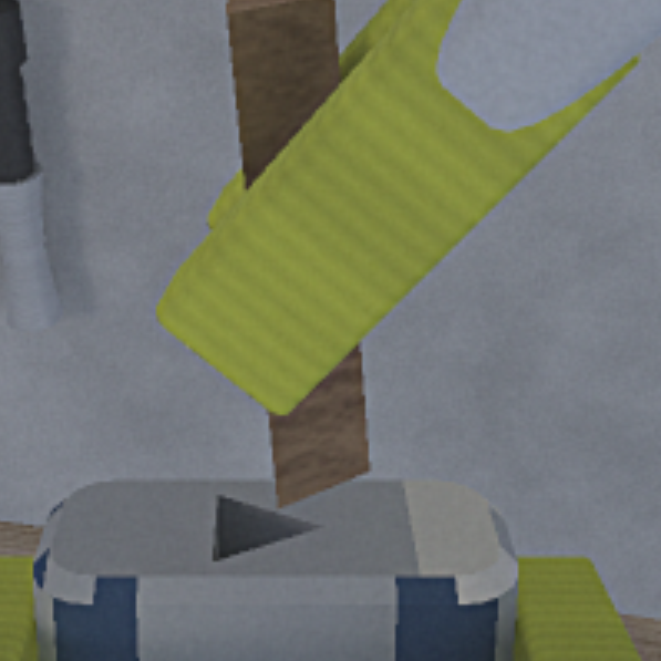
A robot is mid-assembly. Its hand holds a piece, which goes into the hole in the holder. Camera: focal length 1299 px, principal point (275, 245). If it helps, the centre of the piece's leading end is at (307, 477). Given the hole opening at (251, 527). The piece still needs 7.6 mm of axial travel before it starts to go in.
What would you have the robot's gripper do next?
Swing the piece's back end 5 degrees to the right, pivoting on its tip. Roll it 2 degrees clockwise, as seen from its back end. Move the piece 5.6 mm to the left and 3.3 mm further from the camera. Then guide it straight in.
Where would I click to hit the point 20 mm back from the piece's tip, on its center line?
(289, 288)
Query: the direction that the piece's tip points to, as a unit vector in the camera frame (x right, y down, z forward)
[0.09, 0.94, 0.33]
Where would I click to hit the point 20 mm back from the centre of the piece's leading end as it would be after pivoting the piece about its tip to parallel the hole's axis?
(309, 287)
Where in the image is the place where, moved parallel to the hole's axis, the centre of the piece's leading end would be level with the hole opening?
(306, 544)
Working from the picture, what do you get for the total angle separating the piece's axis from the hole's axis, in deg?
5
